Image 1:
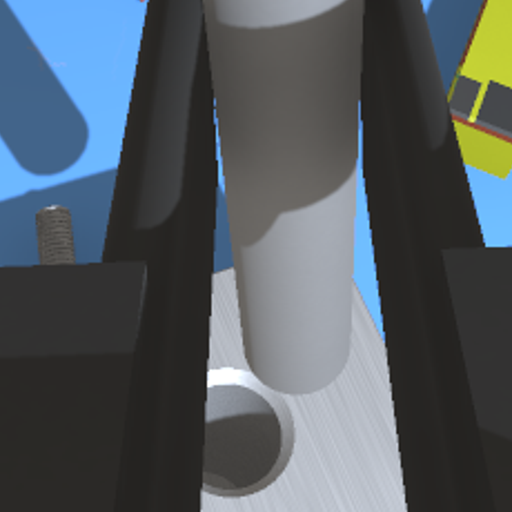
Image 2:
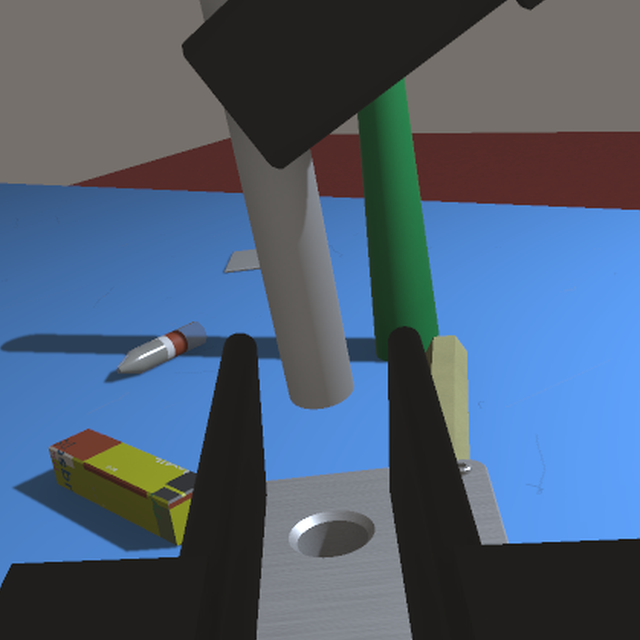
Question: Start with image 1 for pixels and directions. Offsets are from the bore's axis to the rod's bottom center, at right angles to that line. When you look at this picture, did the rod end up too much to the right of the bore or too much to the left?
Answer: right
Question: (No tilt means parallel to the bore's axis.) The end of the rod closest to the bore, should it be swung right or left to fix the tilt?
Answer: It should be swung left.
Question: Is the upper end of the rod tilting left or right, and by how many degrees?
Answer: Left, 9 degrees
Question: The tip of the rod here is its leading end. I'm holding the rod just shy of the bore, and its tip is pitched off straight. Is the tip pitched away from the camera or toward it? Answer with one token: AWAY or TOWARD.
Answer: AWAY
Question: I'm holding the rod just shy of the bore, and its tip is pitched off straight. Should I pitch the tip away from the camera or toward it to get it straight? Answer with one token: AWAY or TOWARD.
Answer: TOWARD
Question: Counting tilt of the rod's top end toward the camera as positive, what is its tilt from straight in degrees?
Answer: 5°
